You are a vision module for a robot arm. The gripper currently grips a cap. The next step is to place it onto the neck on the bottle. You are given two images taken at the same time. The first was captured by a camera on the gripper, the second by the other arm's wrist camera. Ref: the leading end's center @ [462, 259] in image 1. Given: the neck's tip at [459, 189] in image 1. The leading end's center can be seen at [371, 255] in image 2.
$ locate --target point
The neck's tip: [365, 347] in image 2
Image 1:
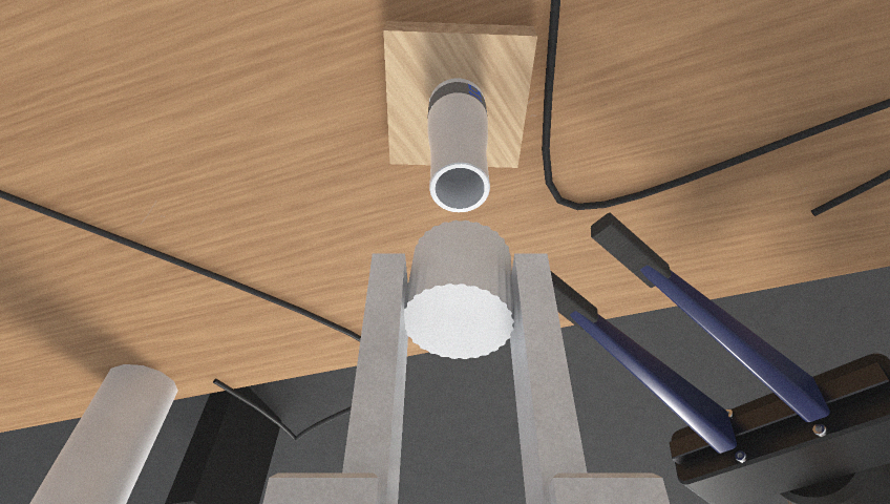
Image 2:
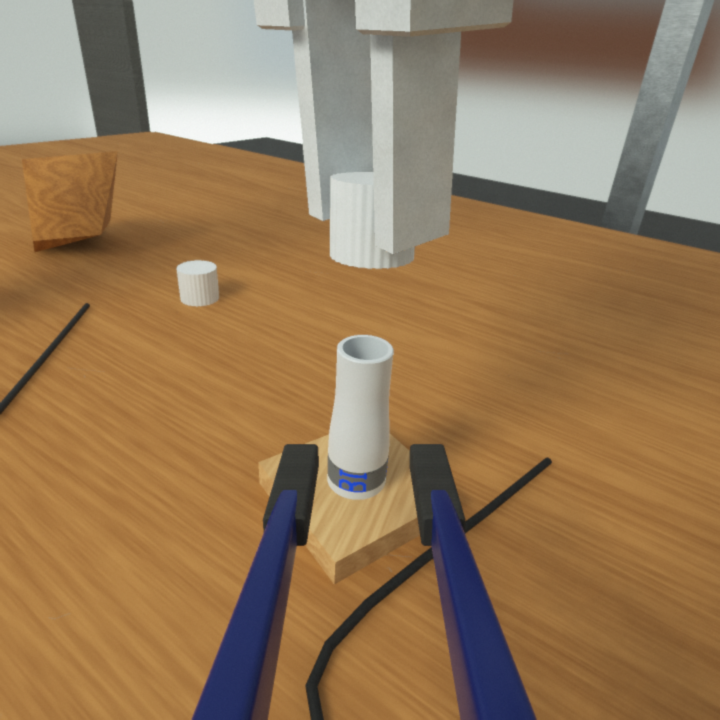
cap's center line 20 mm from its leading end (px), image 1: [458, 312]
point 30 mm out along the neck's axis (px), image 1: [461, 249]
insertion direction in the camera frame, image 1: [0.00, -0.66, 0.75]
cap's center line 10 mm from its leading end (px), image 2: [373, 224]
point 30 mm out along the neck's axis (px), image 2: [371, 267]
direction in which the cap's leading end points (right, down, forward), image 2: [-0.04, 0.89, 0.45]
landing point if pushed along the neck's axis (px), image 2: [365, 347]
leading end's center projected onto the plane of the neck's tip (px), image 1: [459, 189]
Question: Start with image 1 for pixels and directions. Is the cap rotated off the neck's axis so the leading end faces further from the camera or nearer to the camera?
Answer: further
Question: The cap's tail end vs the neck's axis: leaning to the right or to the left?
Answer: left
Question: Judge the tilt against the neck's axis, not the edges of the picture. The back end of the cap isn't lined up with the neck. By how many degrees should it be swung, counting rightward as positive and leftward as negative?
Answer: +4°
